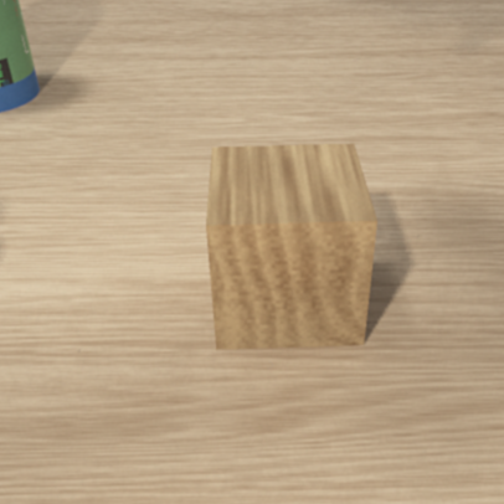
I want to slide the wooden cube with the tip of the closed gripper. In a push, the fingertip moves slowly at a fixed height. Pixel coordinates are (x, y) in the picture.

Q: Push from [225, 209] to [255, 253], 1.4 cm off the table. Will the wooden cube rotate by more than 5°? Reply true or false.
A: true
